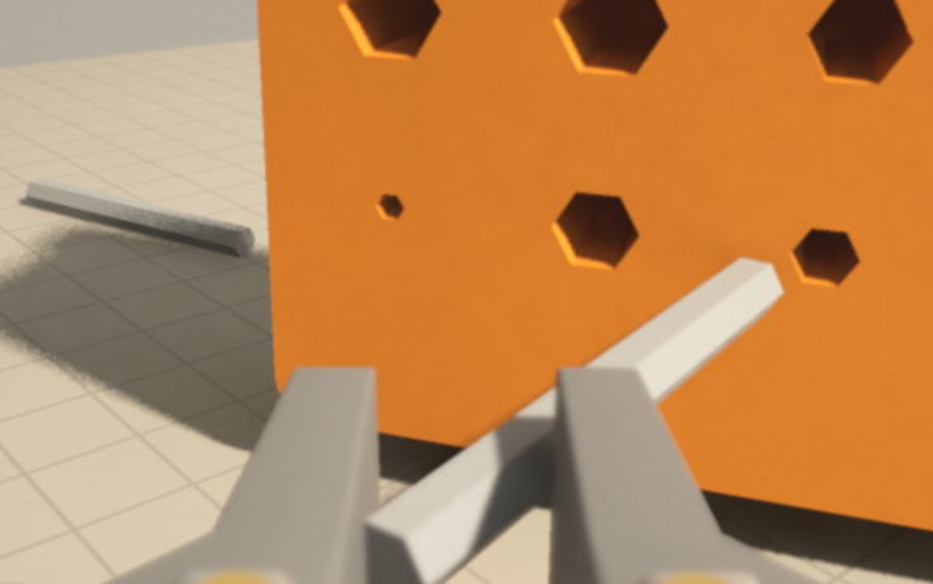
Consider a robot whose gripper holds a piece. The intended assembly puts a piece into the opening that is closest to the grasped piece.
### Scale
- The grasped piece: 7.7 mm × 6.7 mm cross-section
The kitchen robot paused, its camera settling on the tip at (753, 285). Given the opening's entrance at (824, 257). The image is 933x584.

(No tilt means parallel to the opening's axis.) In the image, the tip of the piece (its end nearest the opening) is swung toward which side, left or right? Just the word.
right

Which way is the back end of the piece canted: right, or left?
It's canted left.

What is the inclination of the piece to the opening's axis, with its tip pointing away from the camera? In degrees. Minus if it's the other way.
2

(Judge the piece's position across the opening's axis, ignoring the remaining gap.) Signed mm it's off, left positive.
8 mm

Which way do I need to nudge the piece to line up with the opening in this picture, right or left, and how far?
Right, 8 mm

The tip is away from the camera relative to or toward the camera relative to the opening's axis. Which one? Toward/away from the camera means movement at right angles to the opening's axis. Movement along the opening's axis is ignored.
Away
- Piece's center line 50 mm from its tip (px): (548, 443)
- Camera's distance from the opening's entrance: 14.1 cm
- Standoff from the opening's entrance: 1 mm
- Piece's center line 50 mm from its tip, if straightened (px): (723, 497)
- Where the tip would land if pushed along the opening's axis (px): (753, 282)
